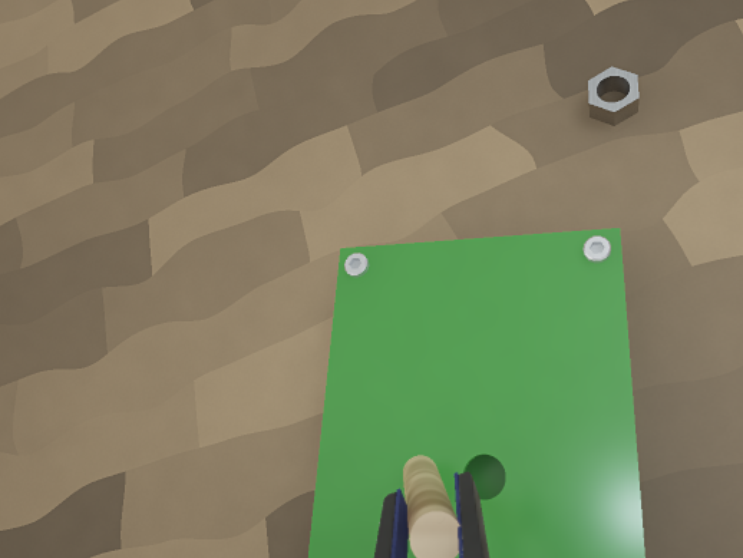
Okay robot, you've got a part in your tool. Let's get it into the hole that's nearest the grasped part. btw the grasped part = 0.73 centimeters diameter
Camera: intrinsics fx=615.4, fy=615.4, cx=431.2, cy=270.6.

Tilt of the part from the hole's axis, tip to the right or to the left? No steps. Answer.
left

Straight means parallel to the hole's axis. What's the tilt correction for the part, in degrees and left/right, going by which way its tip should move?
18.7° right

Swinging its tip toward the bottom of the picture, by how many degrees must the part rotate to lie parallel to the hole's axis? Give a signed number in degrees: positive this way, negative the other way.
15.0

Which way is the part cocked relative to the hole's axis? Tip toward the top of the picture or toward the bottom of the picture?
up

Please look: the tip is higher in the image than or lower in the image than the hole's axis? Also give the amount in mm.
higher, 0.3 mm

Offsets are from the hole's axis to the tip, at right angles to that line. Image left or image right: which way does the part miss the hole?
Image left

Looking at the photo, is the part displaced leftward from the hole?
Yes
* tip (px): [420, 473]
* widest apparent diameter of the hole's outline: 46 px
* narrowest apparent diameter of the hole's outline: 42 px
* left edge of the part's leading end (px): [402, 475]
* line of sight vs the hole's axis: 11.2°
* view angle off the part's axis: 11.7°
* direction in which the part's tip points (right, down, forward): [-0.07, 0.12, 0.99]
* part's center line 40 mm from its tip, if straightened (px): [345, 456]
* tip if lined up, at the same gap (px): [476, 474]
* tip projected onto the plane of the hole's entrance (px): [431, 476]
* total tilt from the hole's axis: 24.4°
